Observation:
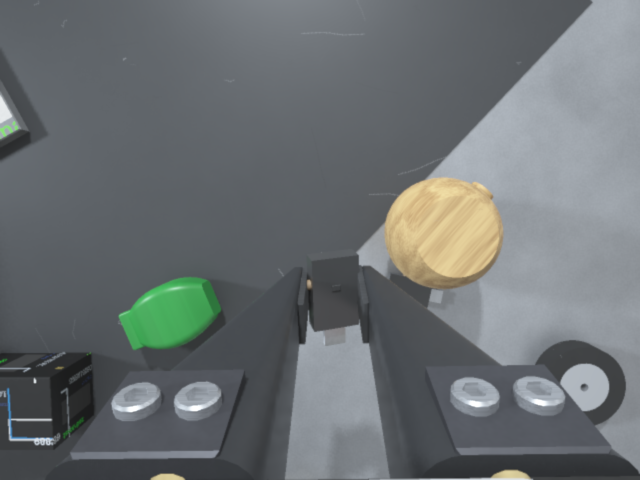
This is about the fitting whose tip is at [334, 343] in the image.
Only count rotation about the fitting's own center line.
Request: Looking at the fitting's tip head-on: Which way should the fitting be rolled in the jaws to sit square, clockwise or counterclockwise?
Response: counterclockwise
